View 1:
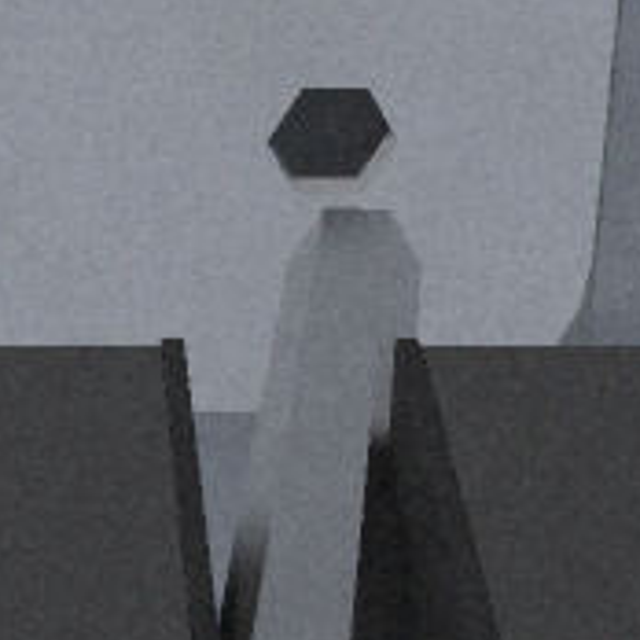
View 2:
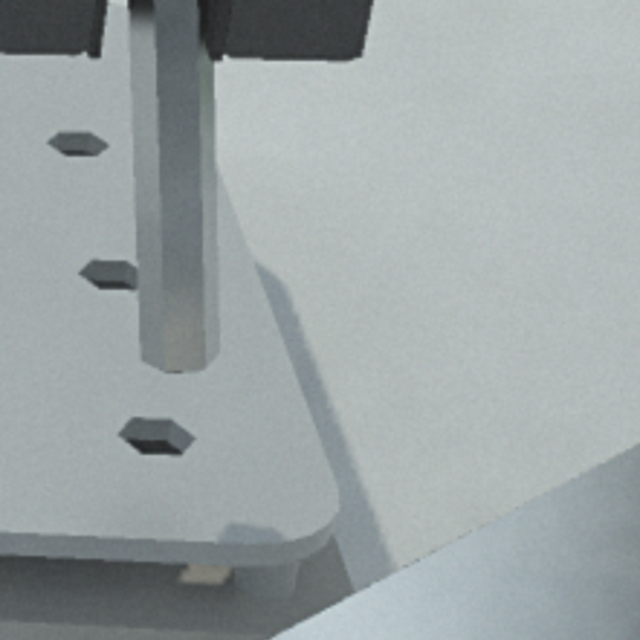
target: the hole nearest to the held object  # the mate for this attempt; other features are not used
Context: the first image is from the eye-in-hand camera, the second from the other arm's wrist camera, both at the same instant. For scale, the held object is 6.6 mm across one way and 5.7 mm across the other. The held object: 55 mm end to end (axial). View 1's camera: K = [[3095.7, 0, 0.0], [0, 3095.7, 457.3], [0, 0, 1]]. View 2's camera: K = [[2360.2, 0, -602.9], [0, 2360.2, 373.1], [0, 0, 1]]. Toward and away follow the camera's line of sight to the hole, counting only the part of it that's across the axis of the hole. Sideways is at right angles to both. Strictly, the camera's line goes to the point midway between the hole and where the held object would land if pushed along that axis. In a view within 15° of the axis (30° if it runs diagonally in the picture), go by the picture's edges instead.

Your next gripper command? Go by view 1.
Tilt the held object's back end 6 degrees right and 9 degrees away from the camera, pivoting on its leading end. Shift the held object 2.4 mm towards the camera. Then slide it straight in.
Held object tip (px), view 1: [355, 261]
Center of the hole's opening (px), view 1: [332, 142]
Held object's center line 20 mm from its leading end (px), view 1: [337, 397]
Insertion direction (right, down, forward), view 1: [0.00, -0.47, 0.88]
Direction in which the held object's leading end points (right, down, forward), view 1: [0.14, -0.36, 0.92]
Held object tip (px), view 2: [180, 360]
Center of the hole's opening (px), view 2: [156, 436]
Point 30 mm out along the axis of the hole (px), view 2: [208, 133]
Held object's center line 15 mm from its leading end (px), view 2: [175, 198]
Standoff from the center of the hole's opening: 9.5 mm
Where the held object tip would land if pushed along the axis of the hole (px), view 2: [164, 451]
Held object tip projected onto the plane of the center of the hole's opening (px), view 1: [336, 186]
